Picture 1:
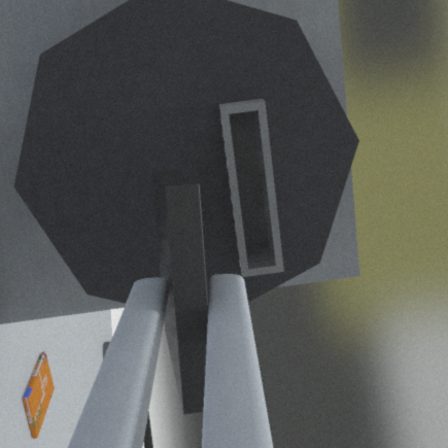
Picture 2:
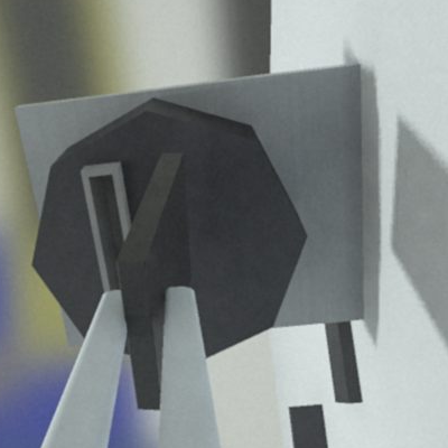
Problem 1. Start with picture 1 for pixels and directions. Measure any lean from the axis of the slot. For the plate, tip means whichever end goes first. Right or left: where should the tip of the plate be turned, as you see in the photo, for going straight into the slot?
right
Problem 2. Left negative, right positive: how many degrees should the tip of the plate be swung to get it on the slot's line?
6°
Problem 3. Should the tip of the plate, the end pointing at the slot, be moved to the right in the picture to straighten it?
Yes
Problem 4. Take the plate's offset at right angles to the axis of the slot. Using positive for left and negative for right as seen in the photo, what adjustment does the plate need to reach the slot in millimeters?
-21.8 mm
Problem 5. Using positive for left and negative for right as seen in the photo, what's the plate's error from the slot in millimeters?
+21.8 mm
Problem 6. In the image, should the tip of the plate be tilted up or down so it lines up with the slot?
up
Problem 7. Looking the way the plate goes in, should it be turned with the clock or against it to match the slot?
Against it
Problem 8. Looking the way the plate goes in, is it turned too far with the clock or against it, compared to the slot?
With it
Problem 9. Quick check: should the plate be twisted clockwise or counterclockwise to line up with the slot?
counterclockwise
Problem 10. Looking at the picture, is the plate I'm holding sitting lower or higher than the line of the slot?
lower
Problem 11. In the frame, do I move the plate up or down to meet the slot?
up
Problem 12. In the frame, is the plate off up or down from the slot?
down
